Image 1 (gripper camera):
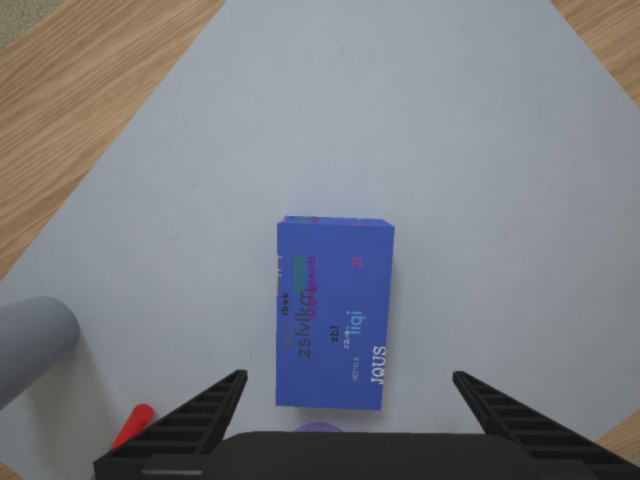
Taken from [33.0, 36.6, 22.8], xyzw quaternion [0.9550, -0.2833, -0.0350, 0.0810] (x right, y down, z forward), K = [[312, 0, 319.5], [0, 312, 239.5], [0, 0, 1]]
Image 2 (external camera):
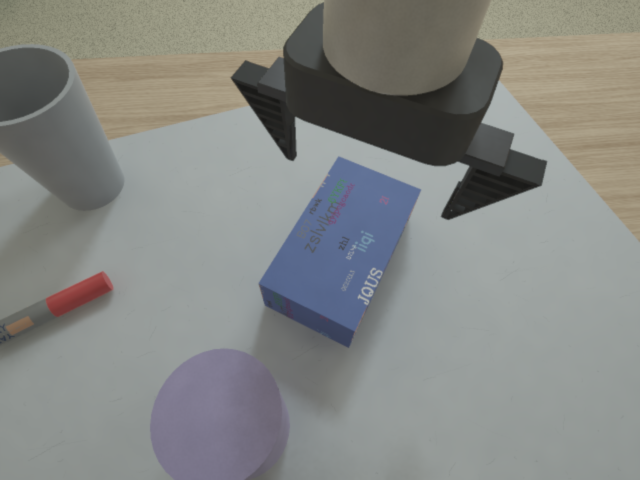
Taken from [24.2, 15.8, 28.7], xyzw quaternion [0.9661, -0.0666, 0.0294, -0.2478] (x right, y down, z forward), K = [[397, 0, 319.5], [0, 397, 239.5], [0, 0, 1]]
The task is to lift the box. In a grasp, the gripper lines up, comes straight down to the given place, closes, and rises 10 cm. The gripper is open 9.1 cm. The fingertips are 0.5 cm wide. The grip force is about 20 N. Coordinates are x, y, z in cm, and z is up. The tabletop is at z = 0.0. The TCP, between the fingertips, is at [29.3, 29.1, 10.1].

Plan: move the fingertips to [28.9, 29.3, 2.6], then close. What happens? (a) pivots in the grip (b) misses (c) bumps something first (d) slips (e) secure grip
e

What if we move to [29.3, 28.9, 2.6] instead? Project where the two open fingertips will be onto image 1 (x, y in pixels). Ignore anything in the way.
[276, 310] and [409, 310]

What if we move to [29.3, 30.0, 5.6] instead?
[257, 315] and [413, 316]

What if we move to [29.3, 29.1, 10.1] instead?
[248, 373] and [451, 374]

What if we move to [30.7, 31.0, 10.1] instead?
[248, 324] and [459, 324]
